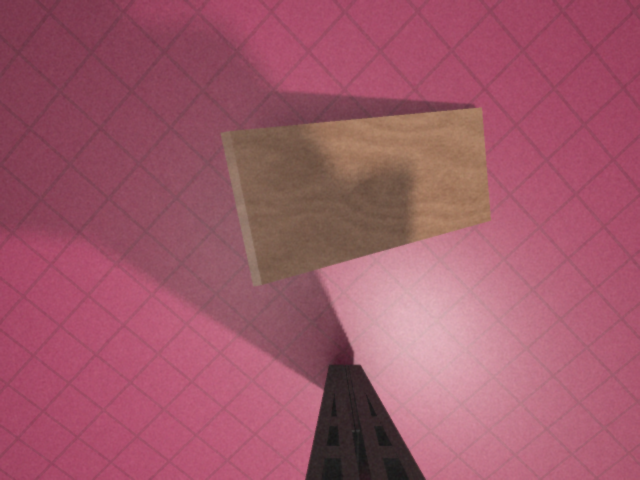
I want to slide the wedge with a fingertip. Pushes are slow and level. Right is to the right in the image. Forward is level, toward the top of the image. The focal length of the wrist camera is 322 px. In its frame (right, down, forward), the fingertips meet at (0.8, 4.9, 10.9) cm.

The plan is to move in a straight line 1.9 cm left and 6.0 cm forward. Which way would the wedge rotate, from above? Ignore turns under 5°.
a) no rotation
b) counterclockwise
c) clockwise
c

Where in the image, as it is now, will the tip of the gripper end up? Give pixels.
(285, 206)

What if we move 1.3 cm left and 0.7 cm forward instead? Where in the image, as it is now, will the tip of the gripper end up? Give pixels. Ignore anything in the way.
(306, 365)
